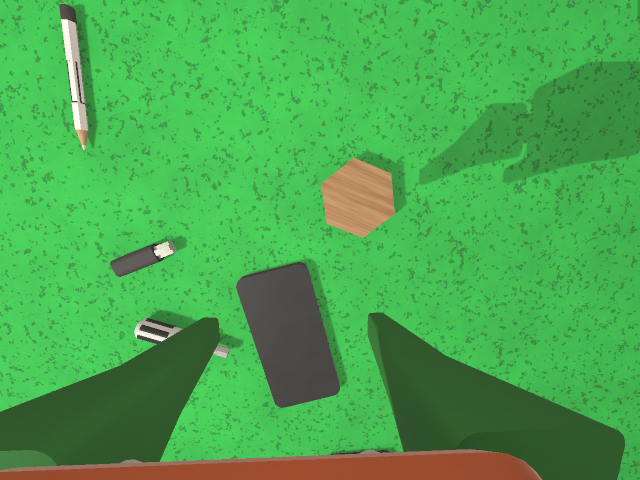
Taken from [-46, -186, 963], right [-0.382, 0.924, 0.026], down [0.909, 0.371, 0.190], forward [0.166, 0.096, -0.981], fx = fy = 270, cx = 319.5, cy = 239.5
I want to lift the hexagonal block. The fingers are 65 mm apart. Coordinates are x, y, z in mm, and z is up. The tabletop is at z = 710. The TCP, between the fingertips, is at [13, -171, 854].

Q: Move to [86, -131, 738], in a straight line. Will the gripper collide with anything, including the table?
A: No.
